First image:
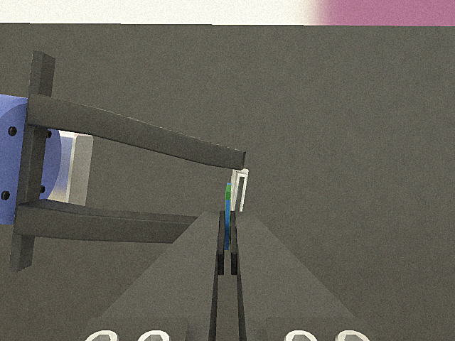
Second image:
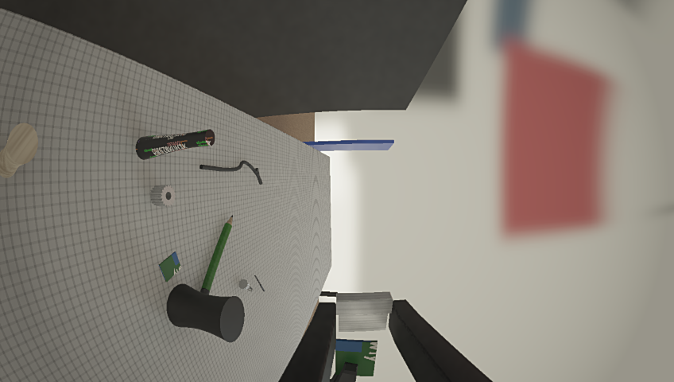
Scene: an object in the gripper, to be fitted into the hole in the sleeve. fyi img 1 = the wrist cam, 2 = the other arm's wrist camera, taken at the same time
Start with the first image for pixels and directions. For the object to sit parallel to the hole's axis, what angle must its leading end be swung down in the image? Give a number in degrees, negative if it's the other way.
-0.4
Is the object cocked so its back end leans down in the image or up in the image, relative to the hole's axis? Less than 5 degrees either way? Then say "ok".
ok
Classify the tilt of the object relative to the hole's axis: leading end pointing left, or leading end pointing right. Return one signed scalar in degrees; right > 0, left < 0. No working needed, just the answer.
2.7
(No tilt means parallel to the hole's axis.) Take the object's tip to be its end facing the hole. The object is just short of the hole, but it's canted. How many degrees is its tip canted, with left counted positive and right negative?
-2.7°
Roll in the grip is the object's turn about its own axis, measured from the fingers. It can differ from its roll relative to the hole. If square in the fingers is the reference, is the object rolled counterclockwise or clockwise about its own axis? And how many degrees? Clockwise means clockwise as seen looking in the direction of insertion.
clockwise, 1.7 degrees
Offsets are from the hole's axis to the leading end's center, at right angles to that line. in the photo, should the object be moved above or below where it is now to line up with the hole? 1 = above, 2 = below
1
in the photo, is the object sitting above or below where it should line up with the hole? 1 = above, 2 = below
2
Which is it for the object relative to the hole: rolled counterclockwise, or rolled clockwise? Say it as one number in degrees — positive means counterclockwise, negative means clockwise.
7.0
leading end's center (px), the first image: (228, 207)
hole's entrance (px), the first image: (238, 200)
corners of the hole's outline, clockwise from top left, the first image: (239, 176), (244, 177), (237, 224), (232, 224)
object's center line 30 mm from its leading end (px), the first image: (227, 219)
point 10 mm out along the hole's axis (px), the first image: (239, 203)
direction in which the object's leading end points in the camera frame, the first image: [0.02, -0.07, 1.00]
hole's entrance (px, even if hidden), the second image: (362, 329)
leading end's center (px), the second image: (356, 340)
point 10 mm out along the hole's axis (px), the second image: (361, 340)
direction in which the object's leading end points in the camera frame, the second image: [0.00, -0.99, -0.10]
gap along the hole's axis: 5.1 mm
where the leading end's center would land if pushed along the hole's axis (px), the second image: (356, 334)
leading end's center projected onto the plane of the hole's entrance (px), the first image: (228, 205)
